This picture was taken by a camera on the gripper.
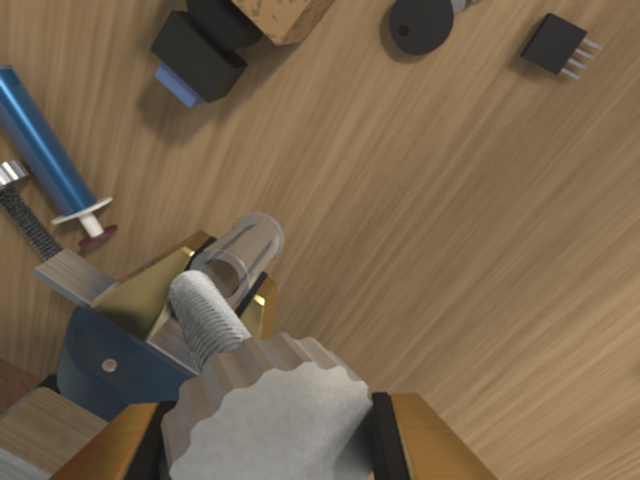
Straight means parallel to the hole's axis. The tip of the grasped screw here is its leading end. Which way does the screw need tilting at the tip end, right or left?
Right
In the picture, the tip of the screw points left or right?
left
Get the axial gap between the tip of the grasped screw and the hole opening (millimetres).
7
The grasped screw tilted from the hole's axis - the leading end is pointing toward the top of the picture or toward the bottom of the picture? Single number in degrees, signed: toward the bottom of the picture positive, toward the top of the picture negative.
+2
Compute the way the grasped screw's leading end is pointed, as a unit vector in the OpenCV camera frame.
[-0.45, -0.21, 0.87]
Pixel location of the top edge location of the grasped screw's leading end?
[189, 270]
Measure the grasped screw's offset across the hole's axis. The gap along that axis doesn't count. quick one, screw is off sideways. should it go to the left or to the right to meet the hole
to the right
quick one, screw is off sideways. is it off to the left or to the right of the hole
to the left
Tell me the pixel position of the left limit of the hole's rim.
[197, 278]
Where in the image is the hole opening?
[218, 279]
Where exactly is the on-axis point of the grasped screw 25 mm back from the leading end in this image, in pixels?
[210, 325]
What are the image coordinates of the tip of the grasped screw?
[191, 289]
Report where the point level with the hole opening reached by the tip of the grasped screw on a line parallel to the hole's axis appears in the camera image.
[201, 280]
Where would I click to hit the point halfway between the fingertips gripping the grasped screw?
[277, 426]
